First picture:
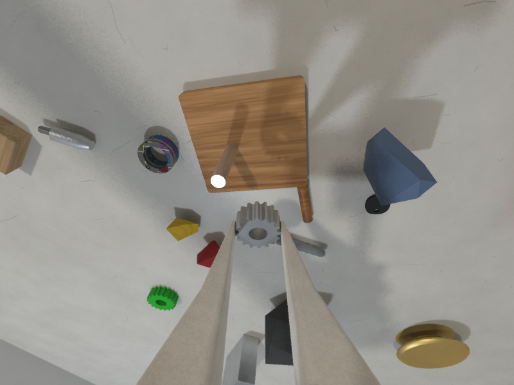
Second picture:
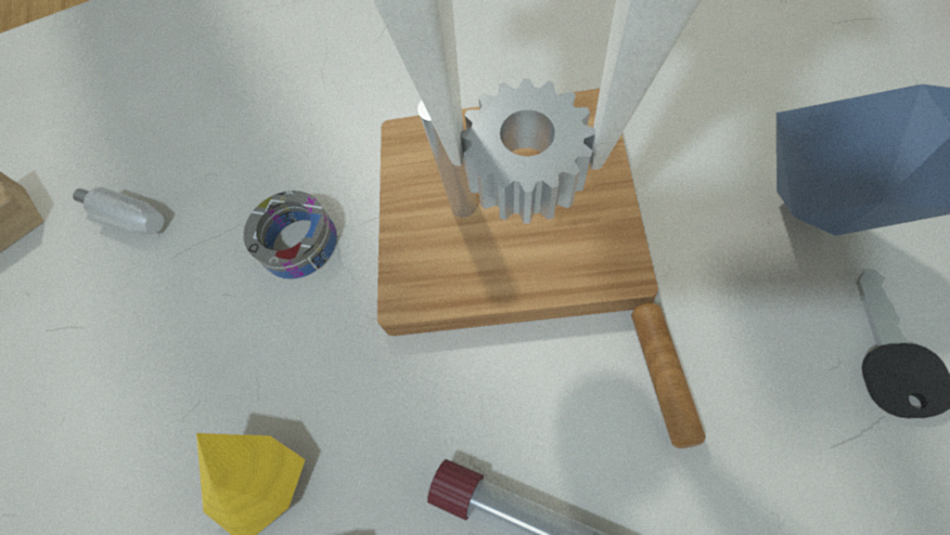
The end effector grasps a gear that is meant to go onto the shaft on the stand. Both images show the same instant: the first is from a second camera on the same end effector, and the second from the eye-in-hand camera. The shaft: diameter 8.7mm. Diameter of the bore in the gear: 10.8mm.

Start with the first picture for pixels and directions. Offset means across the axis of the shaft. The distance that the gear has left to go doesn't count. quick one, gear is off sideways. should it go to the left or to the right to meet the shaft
to the left

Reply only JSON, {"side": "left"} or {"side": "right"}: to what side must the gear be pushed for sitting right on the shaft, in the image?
{"side": "left"}

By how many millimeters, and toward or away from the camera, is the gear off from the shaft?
15.9 mm away from the camera.

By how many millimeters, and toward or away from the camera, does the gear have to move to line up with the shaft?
15.9 mm toward the camera.

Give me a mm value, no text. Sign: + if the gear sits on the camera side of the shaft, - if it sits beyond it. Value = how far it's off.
-15.9

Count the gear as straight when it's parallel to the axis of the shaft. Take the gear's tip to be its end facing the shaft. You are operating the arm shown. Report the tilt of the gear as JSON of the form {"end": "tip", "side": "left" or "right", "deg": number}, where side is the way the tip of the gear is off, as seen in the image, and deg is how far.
{"end": "tip", "side": "left", "deg": 5.9}

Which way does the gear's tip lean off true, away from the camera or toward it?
Toward

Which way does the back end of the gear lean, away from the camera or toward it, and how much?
Away from the camera, 3.7 degrees.

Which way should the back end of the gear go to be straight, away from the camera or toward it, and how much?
Toward the camera, 3.7 degrees.
